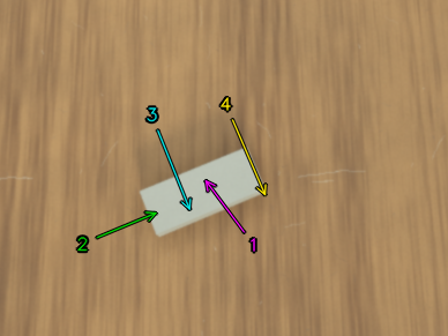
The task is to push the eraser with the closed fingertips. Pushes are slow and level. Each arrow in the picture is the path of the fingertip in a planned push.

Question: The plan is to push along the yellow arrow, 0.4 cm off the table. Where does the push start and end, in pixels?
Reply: From (232, 119) to (265, 194)

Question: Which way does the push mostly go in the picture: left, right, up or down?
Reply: down

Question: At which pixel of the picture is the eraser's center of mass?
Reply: (203, 192)

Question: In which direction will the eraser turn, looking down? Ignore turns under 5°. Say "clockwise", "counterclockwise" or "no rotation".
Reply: clockwise
